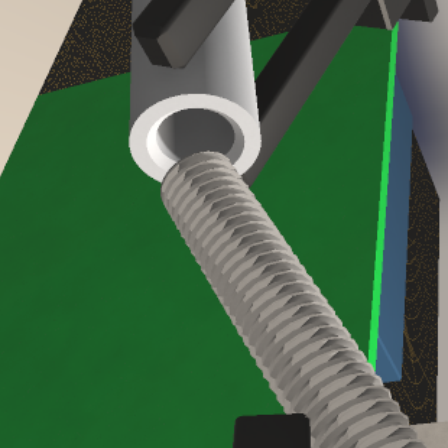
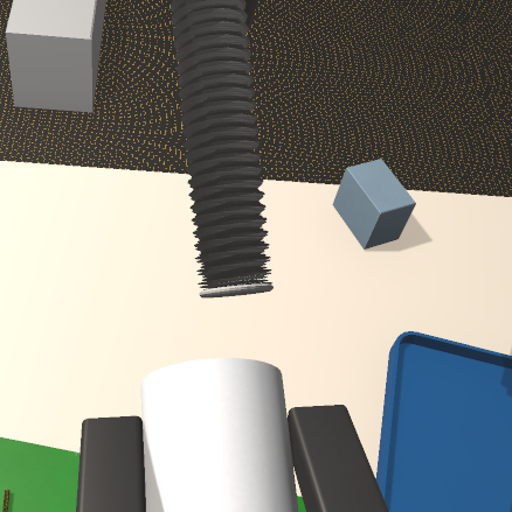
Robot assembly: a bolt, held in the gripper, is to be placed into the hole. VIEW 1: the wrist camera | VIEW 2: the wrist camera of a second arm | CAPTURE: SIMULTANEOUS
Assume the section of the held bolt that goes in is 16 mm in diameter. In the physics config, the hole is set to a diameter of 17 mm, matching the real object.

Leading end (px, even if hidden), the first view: [196, 181]
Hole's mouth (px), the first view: [196, 143]
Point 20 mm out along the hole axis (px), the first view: [199, 212]
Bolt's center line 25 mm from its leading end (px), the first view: [248, 264]
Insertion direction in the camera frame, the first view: [-0.13, -0.75, 0.64]
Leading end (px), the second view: [236, 294]
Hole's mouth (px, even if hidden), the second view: [211, 381]
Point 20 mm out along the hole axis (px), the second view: [203, 291]
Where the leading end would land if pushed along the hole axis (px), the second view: [244, 376]
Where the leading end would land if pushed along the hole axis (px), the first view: [193, 120]
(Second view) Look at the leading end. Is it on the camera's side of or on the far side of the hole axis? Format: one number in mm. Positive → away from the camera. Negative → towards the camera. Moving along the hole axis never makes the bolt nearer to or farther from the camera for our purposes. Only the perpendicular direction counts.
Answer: -1.4
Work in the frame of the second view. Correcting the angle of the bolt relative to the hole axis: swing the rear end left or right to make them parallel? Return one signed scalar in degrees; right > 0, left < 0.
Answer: 0
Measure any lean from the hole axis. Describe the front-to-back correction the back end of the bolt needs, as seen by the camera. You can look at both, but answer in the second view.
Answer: Leaning away from the camera
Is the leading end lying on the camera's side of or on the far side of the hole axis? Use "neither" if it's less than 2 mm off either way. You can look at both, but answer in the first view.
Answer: Camera's side
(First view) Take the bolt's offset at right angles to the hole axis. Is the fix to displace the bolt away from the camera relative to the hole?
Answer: Yes
